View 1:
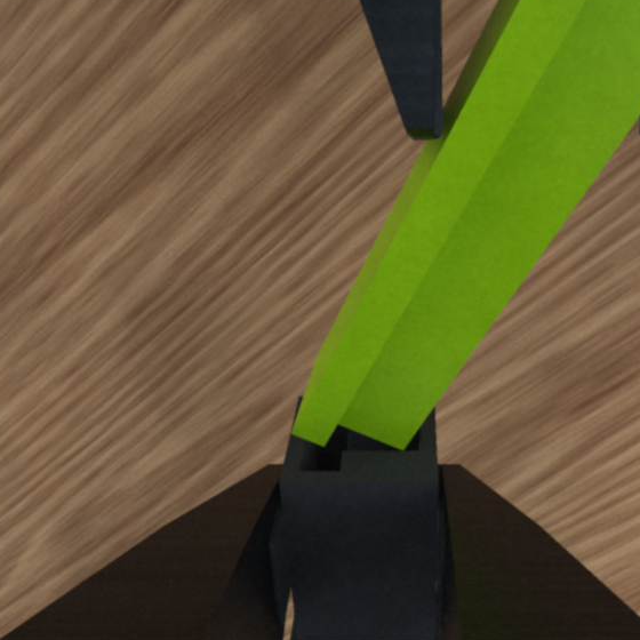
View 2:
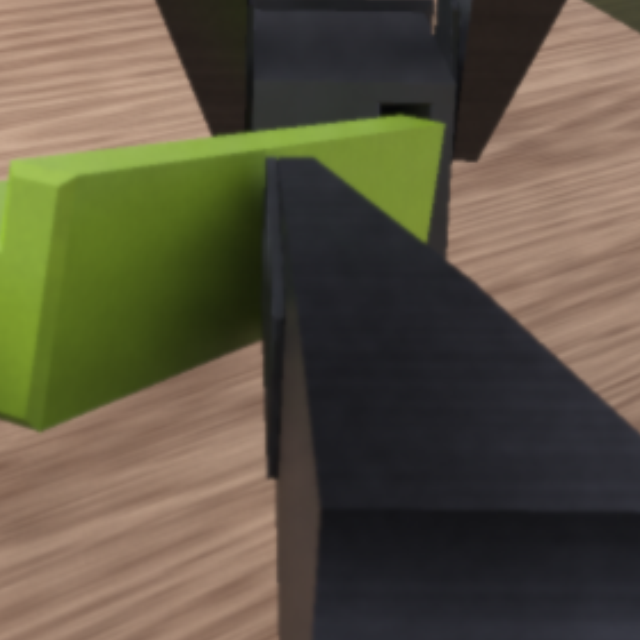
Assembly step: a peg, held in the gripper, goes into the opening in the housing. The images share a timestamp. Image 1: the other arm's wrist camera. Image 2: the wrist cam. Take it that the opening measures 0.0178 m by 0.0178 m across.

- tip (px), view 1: (354, 417)
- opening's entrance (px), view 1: (363, 435)
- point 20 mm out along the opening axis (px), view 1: (358, 322)
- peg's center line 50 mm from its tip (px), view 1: (515, 150)
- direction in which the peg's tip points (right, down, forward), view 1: [-0.41, 0.63, 0.66]
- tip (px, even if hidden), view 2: (364, 183)
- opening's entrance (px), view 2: (351, 177)
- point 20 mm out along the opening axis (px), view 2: (363, 243)
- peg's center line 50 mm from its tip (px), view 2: (163, 228)
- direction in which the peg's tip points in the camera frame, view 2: [0.43, 0.02, 0.90]
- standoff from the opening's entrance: 3.9 mm
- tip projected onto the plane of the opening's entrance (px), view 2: (361, 171)
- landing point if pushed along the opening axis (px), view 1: (355, 437)
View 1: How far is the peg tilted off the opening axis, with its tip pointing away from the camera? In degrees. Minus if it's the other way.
17.0
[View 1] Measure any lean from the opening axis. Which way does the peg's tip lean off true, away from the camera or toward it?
Away
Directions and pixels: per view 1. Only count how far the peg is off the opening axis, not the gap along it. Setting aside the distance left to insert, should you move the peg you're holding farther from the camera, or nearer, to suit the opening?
Farther
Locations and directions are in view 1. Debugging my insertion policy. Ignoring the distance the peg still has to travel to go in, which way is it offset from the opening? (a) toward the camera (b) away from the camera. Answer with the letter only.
a
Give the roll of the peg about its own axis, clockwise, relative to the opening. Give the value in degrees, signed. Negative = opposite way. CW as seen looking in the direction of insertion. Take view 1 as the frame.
5.0
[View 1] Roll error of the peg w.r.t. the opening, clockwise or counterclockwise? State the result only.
clockwise
